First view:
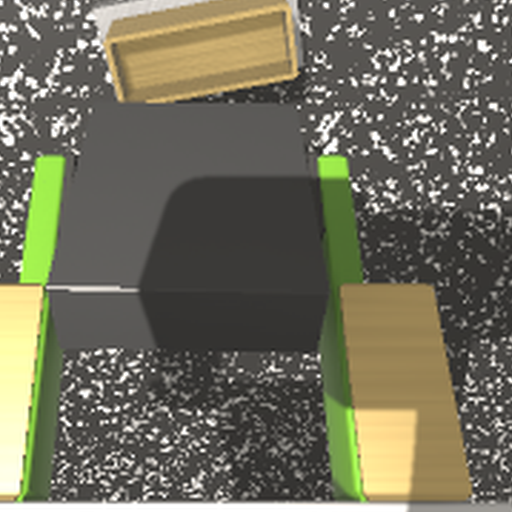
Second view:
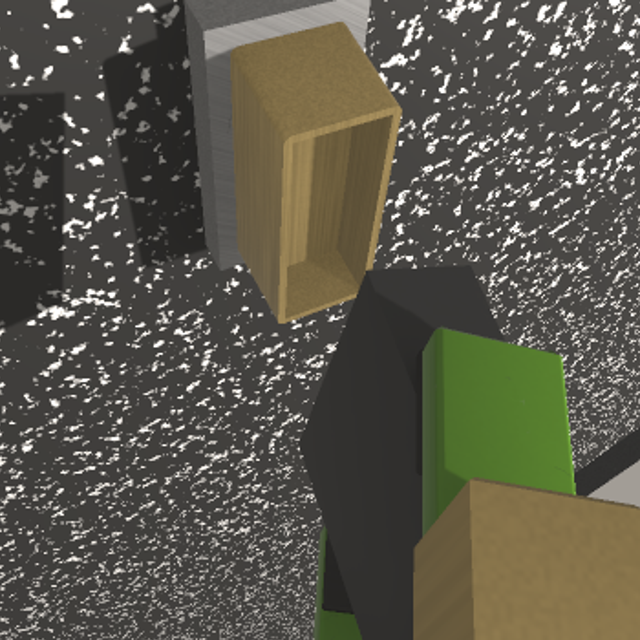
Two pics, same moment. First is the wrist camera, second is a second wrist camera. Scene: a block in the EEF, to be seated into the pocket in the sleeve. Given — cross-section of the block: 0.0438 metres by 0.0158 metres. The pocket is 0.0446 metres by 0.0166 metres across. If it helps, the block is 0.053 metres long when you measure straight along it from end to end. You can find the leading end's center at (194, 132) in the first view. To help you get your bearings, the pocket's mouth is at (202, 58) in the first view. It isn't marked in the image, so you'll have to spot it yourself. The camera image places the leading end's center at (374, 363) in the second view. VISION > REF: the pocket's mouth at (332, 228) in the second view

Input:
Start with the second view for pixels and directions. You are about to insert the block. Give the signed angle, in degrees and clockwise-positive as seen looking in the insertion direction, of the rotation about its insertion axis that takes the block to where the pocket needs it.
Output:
-11°

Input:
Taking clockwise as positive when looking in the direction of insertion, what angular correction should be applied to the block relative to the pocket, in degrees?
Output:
-11°

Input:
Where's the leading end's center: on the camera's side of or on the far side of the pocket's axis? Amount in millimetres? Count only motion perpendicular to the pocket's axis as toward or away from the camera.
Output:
camera's side, 6.1 mm

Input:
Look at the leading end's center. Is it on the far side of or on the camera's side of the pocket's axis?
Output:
camera's side

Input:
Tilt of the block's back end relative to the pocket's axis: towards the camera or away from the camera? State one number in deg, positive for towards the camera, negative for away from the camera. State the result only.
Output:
7

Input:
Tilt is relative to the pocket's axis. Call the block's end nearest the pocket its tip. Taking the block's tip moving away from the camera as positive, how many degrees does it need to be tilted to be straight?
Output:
-7°

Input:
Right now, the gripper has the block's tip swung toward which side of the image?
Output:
Right

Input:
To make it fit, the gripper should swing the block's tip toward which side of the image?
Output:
Left

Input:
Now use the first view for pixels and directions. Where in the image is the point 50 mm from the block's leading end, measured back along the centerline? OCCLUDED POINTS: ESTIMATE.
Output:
(188, 307)

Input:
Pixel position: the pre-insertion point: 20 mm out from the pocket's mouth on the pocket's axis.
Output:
(203, 86)

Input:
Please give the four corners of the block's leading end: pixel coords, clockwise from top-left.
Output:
(93, 101), (295, 103), (288, 161), (100, 158)

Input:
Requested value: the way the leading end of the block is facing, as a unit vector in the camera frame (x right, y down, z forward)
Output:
[0.02, -0.66, 0.75]

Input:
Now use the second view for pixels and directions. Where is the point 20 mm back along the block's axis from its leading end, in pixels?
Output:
(416, 473)

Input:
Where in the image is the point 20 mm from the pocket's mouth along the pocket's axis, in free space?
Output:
(388, 320)

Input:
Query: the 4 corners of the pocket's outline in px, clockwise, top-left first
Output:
(292, 143), (393, 114), (361, 291), (285, 318)

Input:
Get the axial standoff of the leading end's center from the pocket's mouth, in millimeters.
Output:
27.9 mm

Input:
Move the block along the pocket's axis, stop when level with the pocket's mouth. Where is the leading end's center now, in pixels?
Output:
(295, 227)

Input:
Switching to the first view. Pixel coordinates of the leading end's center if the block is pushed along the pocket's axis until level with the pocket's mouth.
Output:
(193, 87)

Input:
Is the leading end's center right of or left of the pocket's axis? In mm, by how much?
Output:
left, 2.4 mm
